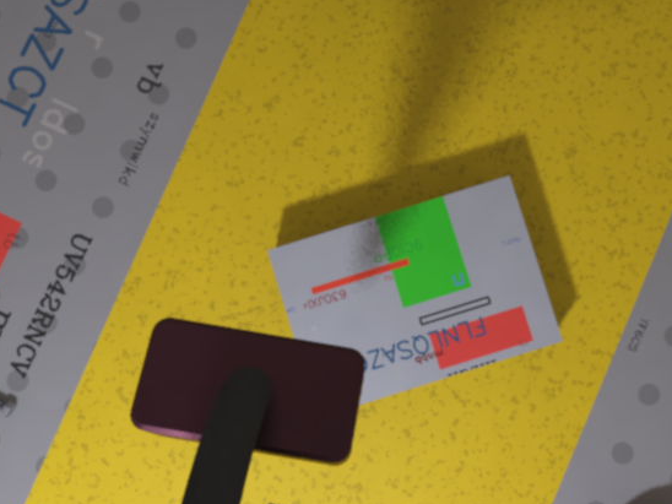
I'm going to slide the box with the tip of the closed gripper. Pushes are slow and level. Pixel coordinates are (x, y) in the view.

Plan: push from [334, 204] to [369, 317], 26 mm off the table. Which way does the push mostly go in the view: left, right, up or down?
down

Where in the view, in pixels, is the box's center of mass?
[413, 295]

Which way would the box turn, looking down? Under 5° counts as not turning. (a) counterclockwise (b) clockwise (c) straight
a
